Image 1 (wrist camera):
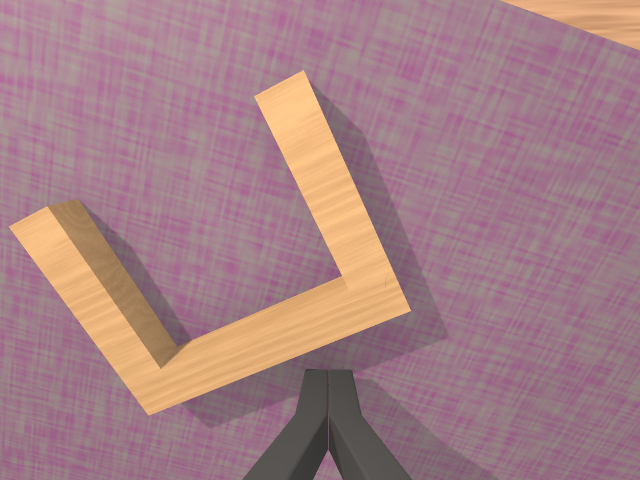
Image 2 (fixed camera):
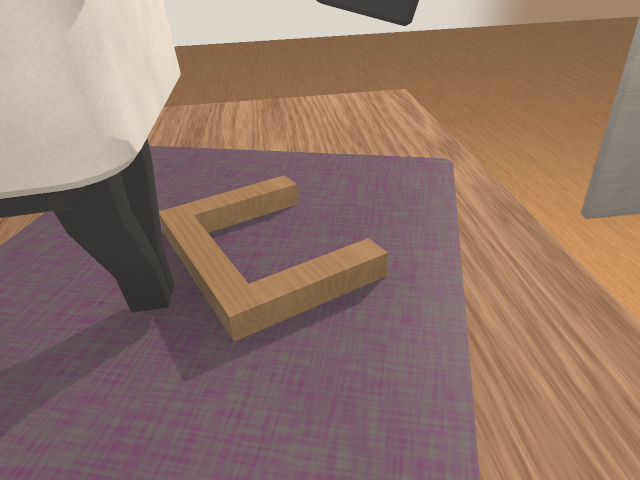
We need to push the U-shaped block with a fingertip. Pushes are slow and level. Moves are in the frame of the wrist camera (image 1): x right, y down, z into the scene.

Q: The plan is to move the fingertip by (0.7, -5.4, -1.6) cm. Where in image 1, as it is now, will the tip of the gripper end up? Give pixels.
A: (349, 254)

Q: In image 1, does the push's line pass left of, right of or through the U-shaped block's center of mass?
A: Right of it

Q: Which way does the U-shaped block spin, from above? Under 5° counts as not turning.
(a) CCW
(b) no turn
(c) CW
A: a

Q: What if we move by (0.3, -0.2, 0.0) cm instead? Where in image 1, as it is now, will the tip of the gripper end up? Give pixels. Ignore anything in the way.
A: (336, 383)

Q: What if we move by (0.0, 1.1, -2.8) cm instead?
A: (330, 457)

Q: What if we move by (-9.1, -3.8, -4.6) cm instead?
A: (0, 319)

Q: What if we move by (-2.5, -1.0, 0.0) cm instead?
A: (267, 363)

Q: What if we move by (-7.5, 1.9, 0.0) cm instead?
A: (144, 433)
